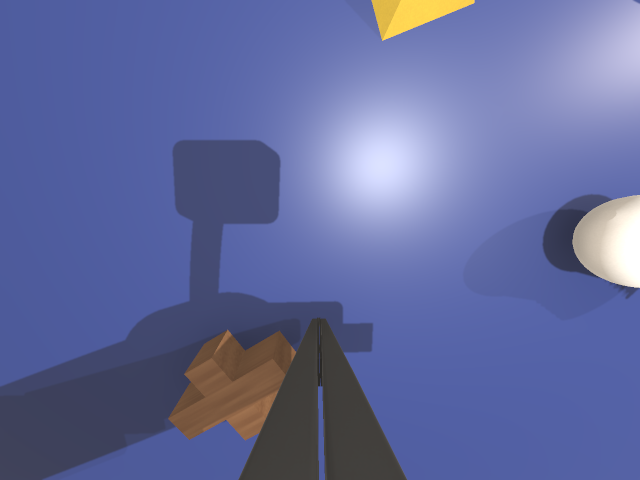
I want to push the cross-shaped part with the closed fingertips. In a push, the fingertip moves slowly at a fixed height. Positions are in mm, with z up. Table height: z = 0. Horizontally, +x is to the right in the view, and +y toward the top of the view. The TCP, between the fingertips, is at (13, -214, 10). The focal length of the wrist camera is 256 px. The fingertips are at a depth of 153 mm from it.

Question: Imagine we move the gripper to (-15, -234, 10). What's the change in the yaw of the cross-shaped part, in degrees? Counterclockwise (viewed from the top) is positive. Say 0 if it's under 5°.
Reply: 0

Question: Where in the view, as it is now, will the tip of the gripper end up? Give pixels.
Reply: (273, 358)

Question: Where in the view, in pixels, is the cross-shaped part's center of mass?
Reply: (236, 383)

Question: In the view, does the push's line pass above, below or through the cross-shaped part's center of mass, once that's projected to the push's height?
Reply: Through it

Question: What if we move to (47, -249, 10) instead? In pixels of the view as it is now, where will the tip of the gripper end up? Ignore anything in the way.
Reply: (373, 377)

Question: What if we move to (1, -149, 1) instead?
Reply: (298, 219)
